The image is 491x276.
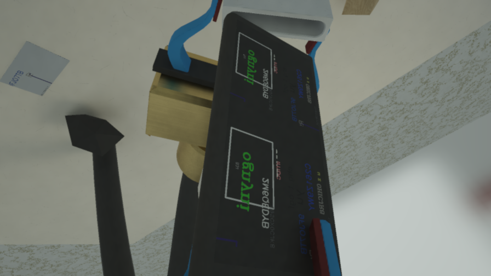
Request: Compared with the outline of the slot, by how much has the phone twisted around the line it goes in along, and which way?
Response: Clockwise, 25°.
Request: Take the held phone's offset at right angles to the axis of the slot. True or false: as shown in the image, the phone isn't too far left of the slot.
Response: False
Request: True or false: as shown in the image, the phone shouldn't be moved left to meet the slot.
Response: True
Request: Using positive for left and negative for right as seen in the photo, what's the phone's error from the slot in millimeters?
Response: +3 mm
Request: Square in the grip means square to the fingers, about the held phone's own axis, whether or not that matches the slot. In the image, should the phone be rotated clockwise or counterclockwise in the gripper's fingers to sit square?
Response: counterclockwise
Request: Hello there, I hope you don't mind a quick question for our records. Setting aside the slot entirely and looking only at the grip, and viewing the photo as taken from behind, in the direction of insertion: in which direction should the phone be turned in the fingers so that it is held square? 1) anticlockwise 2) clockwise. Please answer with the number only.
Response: 1
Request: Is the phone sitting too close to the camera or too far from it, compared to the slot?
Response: Too close
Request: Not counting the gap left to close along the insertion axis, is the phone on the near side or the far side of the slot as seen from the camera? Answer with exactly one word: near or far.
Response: near
